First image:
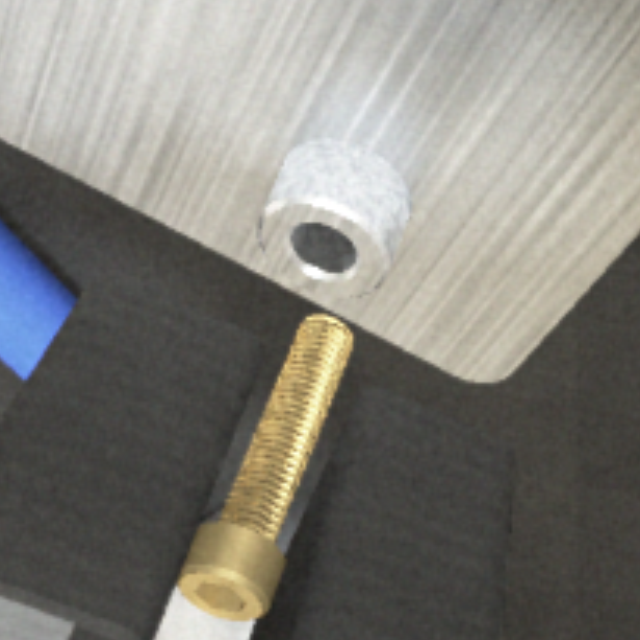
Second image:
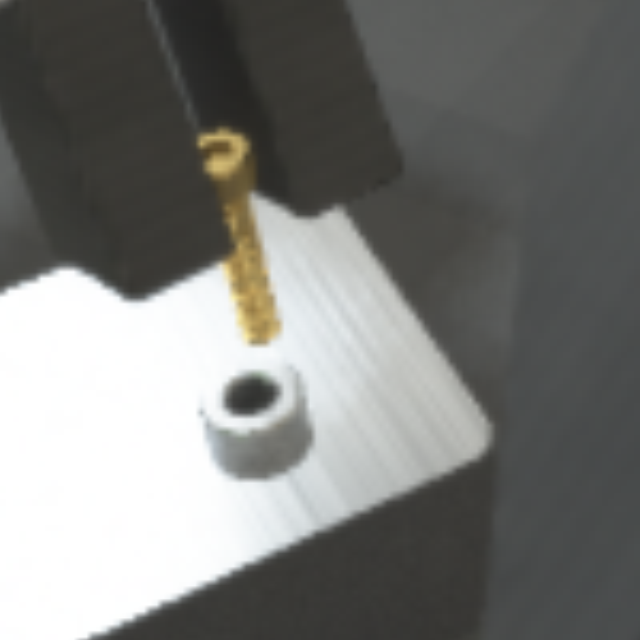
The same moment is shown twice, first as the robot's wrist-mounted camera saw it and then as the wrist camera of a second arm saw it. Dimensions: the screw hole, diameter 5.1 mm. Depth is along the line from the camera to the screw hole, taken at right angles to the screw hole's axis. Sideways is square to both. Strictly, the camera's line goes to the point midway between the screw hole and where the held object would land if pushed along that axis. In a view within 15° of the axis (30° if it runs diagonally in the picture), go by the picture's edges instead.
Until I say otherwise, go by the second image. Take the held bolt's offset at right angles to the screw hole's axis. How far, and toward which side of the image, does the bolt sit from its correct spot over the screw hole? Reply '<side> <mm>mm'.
right 2.3mm
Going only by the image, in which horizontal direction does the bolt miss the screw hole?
Rightward
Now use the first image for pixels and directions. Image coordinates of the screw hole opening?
(322, 252)
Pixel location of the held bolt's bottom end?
(327, 333)
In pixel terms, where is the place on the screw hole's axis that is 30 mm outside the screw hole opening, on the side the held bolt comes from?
(185, 588)
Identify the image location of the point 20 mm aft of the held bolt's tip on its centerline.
(236, 558)
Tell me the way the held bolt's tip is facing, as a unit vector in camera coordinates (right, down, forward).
[0.20, -0.82, 0.54]
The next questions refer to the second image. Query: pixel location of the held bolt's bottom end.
(261, 331)
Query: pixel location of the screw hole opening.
(250, 394)
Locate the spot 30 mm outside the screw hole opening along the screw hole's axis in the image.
(195, 162)
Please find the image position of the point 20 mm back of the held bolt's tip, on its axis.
(222, 177)
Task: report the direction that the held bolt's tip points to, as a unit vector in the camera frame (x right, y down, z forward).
[0.08, 0.79, 0.60]
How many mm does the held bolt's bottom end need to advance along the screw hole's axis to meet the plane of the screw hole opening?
6.8 mm
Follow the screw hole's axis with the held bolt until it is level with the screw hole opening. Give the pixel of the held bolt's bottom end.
(272, 381)
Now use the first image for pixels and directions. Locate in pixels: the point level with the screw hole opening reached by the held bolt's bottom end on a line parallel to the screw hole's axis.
(353, 266)
